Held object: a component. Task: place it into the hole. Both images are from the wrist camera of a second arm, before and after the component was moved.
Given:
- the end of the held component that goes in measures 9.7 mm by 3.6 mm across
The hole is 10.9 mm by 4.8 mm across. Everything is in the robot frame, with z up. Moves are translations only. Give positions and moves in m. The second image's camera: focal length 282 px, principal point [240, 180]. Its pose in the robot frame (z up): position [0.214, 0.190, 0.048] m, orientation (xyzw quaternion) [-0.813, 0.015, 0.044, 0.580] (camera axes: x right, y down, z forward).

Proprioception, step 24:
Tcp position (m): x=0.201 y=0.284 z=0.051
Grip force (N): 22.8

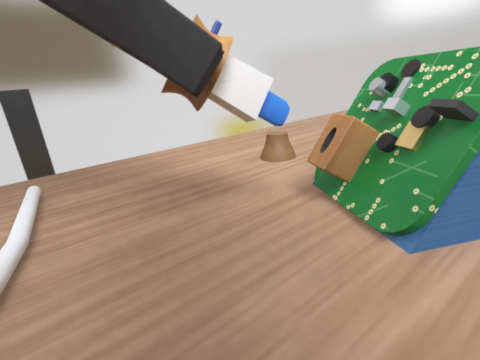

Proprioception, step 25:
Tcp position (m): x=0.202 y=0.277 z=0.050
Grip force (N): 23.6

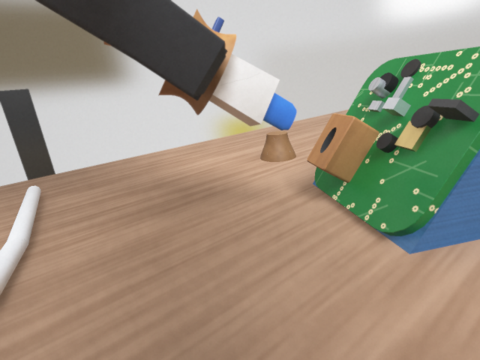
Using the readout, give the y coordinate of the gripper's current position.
0.277 m
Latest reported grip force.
23.6 N
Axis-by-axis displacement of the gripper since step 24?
x=0.001 y=-0.007 z=-0.001
